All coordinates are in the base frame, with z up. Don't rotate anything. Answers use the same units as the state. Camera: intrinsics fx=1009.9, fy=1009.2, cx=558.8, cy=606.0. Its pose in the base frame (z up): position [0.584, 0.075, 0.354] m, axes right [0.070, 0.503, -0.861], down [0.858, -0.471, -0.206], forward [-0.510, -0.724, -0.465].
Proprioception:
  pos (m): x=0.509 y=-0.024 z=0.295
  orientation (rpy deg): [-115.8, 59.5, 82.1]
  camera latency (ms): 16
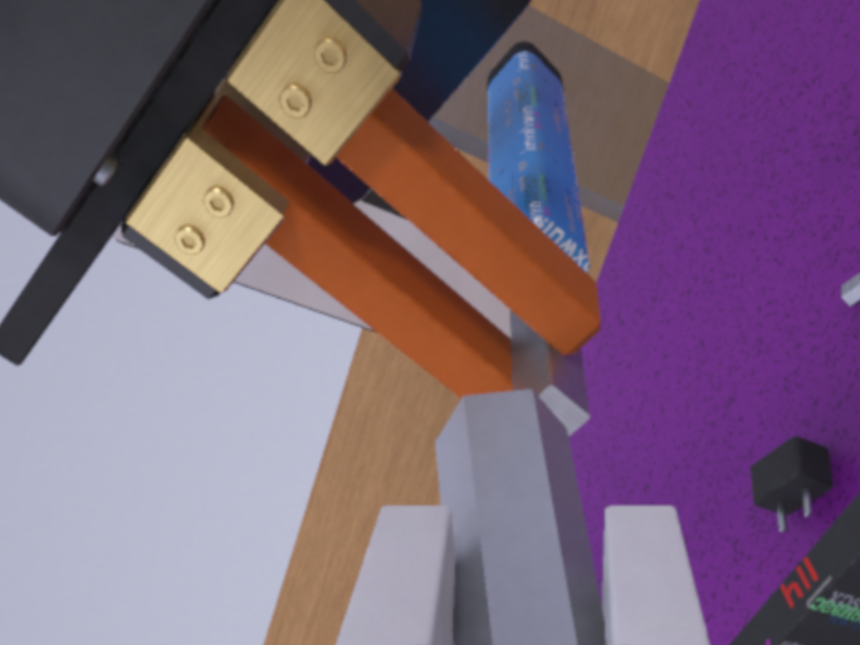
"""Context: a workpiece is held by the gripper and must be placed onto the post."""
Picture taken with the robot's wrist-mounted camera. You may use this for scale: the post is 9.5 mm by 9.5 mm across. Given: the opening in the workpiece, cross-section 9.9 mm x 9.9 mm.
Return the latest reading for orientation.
[-115.8, 59.5, 82.1]

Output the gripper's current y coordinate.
-0.024
